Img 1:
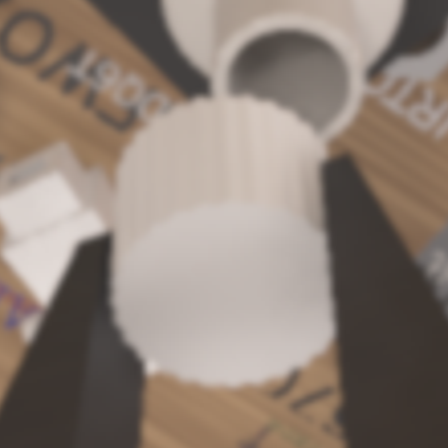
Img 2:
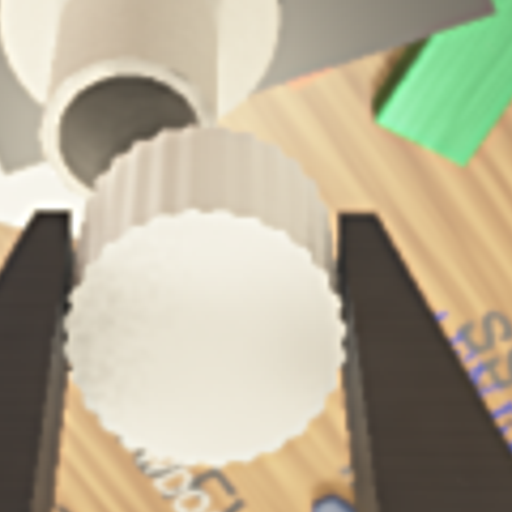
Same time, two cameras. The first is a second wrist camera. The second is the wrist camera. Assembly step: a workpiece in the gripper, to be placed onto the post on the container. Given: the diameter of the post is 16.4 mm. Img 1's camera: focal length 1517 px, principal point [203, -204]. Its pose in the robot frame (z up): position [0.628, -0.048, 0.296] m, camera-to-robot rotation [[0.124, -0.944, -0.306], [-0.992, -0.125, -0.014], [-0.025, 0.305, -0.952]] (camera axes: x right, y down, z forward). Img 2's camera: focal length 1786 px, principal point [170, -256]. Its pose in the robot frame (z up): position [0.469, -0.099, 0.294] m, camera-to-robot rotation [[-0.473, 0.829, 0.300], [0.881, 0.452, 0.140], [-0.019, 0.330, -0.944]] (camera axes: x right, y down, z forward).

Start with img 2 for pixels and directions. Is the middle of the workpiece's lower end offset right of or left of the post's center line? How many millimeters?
7.0 mm right

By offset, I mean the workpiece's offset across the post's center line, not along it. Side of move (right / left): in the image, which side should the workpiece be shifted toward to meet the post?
Left

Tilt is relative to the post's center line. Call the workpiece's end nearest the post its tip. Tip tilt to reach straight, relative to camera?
8° toward the camera.

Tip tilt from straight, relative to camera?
8° away from the camera.

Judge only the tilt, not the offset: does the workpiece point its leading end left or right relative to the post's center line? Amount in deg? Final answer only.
1 deg right
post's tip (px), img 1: [288, 84]
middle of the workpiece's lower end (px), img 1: [224, 184]
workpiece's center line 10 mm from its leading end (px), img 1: [229, 255]
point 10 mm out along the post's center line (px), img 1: [290, 132]
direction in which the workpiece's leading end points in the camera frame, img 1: [-0.03, -0.42, 0.91]
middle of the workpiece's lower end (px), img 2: [205, 243]
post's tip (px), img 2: [129, 138]
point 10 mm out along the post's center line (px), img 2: [124, 200]
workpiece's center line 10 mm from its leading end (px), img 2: [204, 304]
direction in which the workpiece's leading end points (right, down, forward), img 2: [0.02, -0.20, 0.98]
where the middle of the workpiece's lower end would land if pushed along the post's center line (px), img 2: [205, 140]
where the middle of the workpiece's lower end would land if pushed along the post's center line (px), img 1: [226, 103]

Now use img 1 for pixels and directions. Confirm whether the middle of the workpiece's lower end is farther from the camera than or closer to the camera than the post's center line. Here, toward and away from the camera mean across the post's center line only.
farther

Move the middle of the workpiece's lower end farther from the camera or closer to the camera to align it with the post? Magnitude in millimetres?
2.2 mm closer
